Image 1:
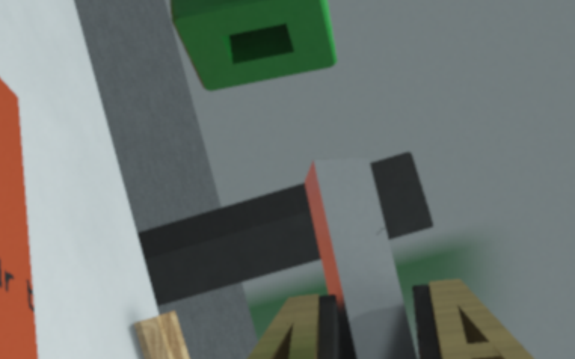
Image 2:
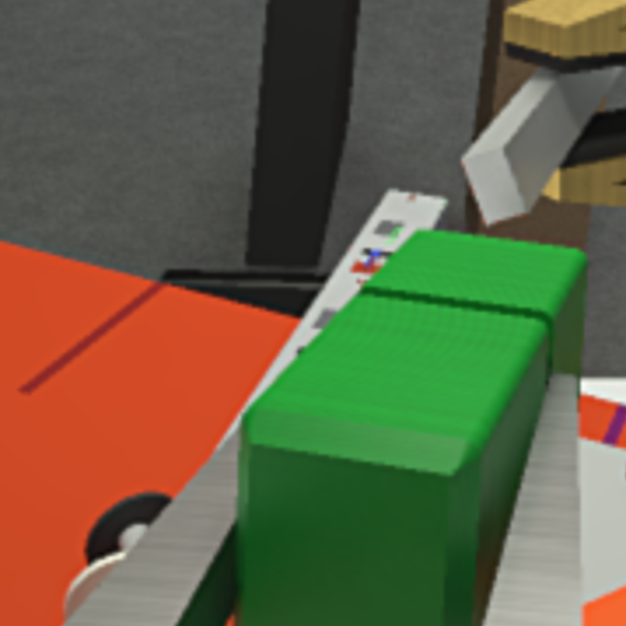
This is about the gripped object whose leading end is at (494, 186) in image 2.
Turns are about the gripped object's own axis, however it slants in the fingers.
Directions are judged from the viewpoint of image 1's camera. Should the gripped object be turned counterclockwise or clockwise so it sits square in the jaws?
Counterclockwise

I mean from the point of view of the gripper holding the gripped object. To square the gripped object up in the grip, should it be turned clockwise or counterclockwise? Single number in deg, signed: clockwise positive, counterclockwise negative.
-21
